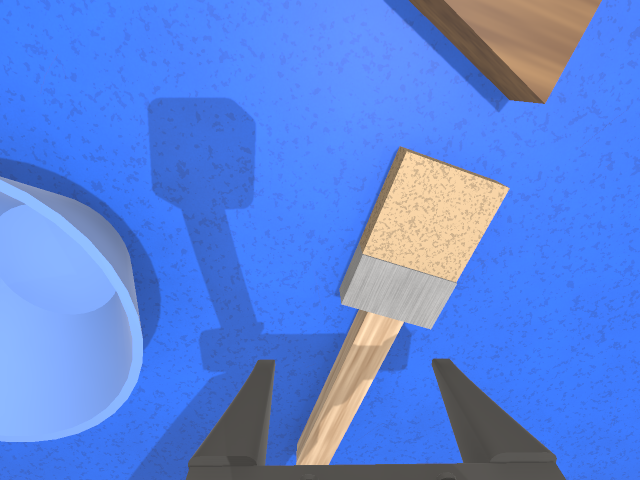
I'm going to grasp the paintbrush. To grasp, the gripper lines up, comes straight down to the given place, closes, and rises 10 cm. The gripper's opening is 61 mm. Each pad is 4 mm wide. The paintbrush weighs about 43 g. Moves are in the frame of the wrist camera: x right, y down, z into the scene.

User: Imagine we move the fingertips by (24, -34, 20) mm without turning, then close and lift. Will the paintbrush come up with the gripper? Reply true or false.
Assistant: true

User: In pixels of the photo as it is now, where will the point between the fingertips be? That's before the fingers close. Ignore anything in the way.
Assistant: (403, 270)
